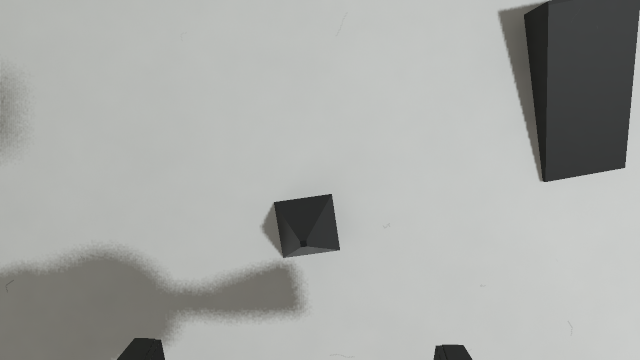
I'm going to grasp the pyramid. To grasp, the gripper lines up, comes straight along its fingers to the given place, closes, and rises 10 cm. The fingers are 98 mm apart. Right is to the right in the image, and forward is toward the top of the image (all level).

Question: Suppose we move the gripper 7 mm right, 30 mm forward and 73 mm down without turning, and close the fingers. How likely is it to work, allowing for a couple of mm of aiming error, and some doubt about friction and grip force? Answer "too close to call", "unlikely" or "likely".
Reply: likely

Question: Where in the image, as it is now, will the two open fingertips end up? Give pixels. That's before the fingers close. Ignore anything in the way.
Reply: (230, 226) and (411, 228)

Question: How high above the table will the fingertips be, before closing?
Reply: 23 mm

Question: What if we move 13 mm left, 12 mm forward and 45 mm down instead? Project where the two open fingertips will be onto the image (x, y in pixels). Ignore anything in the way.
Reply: (175, 277) and (380, 280)

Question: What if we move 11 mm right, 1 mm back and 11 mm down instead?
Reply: (203, 340) and (453, 345)

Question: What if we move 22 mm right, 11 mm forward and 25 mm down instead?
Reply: (239, 297) and (472, 301)

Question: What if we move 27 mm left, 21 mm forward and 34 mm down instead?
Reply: (133, 267) and (353, 271)

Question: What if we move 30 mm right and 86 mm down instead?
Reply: (276, 269) and (445, 272)

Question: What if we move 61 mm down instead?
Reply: (213, 286) and (401, 289)
